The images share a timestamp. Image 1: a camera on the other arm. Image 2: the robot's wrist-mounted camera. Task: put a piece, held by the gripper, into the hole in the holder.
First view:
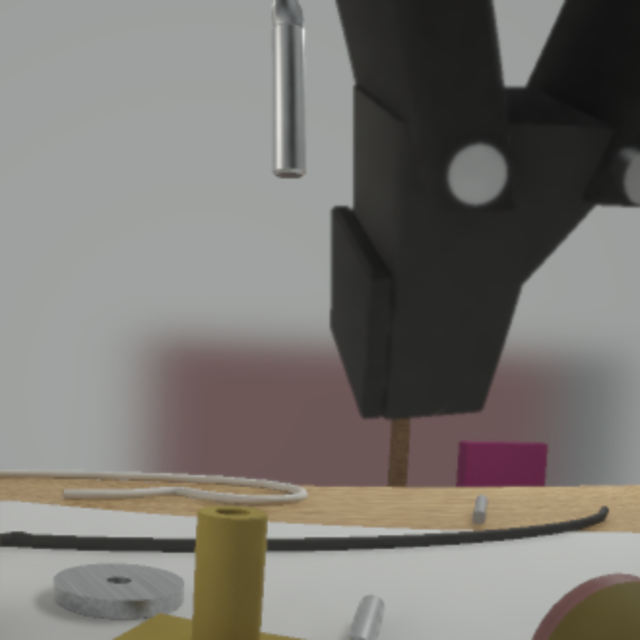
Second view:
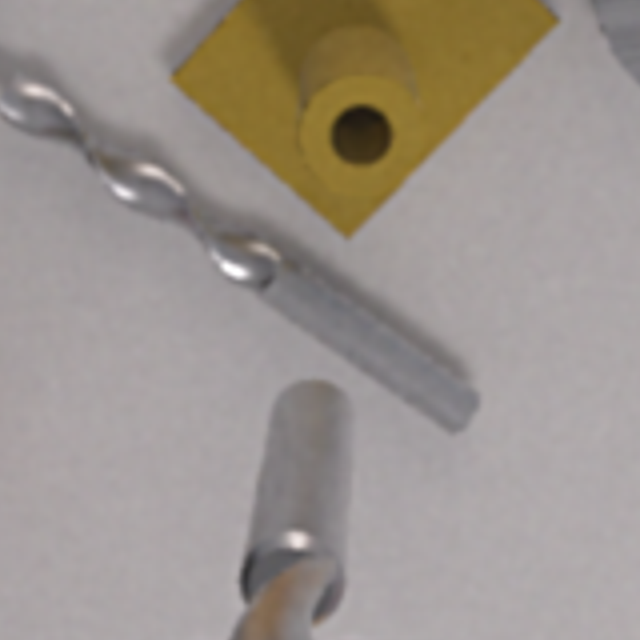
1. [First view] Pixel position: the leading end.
(289,175)
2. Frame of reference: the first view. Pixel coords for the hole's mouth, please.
(232,511)
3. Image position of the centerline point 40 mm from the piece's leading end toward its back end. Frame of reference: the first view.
(288,24)
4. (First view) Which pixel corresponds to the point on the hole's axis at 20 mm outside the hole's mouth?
(236,427)
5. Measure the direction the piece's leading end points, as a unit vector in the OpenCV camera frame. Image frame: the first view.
[-0.02, 1.00, 0.06]
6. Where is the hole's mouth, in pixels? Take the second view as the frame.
(361,135)
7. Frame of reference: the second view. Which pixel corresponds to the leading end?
(313,417)
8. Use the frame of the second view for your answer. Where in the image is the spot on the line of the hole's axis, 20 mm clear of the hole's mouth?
(364,173)
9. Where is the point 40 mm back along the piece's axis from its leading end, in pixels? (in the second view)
(290,592)
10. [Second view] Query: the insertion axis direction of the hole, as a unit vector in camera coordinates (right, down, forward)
[0.02, -0.32, 0.95]
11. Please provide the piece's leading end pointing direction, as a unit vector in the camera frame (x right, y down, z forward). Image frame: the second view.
[0.06, -0.28, 0.96]
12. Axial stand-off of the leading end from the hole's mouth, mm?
79.8 mm
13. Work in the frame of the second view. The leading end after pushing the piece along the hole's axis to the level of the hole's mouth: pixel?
(315,198)
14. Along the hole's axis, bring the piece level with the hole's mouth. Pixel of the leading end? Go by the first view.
(275,515)
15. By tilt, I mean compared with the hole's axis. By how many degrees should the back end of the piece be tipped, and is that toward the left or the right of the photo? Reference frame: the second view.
2°, toward the right.
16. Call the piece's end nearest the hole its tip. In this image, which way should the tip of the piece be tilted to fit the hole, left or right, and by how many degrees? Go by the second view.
Left, 2 degrees
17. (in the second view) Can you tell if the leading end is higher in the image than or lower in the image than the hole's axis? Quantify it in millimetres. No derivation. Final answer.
lower, 8.5 mm
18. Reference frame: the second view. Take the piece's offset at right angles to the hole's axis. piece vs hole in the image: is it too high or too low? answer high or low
low
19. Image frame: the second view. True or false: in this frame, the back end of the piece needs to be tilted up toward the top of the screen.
False
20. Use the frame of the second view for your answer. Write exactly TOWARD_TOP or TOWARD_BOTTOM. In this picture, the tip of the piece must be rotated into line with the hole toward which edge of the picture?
TOWARD_TOP
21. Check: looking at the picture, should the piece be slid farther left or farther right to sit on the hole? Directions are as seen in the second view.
Farther right
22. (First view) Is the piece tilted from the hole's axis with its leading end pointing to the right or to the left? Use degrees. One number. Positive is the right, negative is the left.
1
